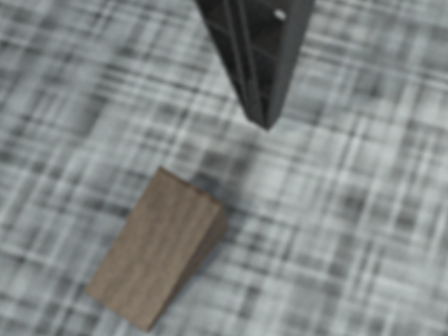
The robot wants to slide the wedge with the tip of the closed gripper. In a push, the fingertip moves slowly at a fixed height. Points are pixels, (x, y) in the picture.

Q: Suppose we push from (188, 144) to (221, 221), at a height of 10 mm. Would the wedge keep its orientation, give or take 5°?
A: No
